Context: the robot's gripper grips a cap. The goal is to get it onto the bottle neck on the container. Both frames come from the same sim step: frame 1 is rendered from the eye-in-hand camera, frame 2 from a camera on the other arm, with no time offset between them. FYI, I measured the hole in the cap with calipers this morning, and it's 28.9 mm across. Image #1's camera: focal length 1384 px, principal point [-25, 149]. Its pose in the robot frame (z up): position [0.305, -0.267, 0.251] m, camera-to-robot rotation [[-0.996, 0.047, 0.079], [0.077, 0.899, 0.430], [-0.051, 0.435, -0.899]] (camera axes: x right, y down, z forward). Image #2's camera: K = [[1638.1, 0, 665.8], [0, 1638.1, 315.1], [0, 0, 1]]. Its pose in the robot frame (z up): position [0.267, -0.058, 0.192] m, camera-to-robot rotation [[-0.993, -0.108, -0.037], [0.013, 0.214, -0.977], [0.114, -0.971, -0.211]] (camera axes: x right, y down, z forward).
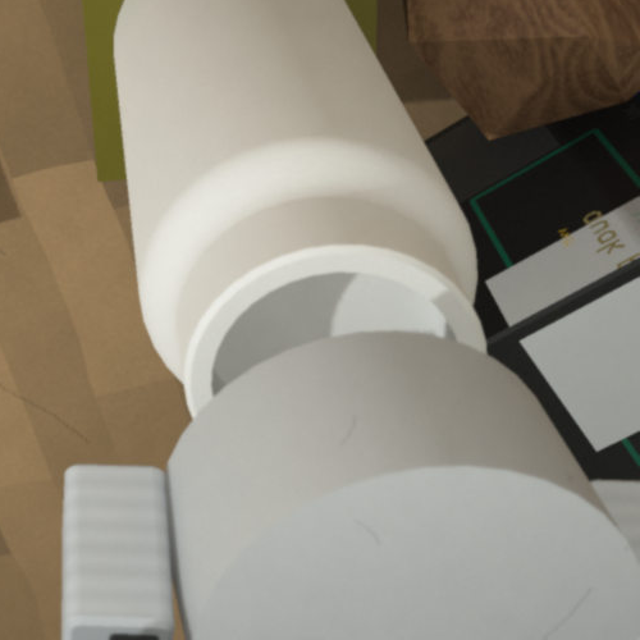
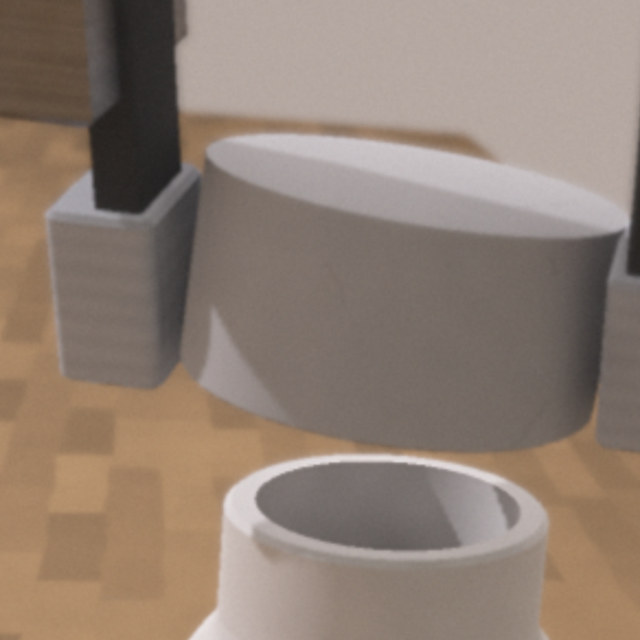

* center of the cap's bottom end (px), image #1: [355, 492]
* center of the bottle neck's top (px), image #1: [335, 377]
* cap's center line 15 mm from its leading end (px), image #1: [410, 627]
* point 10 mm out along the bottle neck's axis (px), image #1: [356, 446]
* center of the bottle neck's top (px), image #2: [389, 502]
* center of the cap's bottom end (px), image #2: [391, 380]
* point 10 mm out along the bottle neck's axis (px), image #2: [399, 389]
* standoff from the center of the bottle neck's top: 12 mm
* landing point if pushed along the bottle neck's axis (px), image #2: [380, 516]
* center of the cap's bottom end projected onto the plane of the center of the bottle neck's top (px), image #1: [330, 409]
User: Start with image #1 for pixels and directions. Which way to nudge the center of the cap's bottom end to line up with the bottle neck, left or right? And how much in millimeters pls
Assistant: right, 1 mm
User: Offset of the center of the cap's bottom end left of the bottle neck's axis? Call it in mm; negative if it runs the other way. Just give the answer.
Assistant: 1
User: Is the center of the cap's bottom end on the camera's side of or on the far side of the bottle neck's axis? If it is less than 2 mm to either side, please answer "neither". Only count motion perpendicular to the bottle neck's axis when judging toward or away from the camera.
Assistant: far side
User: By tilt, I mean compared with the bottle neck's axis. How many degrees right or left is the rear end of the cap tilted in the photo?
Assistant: 3.8° right.
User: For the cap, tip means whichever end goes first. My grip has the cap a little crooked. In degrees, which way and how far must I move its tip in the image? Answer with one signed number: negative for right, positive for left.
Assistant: -3.8°
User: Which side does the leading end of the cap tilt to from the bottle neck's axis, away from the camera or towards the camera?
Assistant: towards
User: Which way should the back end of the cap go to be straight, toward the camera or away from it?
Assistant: Toward the camera, by 2.6°.
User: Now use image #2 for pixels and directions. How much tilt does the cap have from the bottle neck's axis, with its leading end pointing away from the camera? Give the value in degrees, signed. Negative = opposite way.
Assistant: 2.0
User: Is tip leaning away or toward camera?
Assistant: away
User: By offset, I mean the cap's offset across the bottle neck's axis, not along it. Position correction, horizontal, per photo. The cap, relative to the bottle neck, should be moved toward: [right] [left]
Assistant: Right
